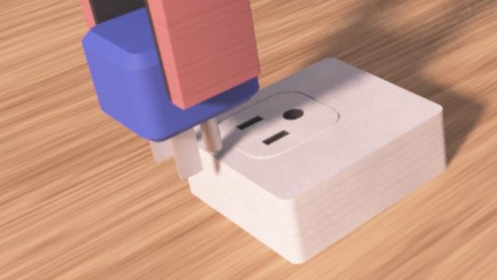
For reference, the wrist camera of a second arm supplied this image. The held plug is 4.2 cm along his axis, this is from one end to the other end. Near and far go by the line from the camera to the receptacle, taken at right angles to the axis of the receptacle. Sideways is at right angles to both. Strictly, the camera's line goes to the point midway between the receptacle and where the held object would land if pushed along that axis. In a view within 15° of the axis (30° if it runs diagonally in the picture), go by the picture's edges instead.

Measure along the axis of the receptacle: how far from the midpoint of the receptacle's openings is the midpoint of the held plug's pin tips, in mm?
1.5 mm

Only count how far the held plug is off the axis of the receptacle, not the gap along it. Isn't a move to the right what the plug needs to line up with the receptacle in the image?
Yes

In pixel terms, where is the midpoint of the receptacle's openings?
(277, 122)

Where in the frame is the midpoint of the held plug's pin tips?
(195, 158)

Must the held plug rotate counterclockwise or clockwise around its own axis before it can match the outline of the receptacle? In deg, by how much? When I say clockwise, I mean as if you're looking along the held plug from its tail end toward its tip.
0.0 degrees

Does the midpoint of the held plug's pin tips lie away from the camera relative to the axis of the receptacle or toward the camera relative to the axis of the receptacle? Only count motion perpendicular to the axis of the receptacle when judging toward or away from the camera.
toward

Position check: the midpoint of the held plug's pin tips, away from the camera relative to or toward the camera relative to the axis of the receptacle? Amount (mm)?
toward, 12.2 mm

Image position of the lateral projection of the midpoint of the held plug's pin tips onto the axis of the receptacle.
(276, 118)

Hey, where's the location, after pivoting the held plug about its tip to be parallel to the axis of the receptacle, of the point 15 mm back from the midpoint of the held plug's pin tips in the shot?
(184, 111)

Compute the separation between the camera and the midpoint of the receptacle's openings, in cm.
26.7 cm
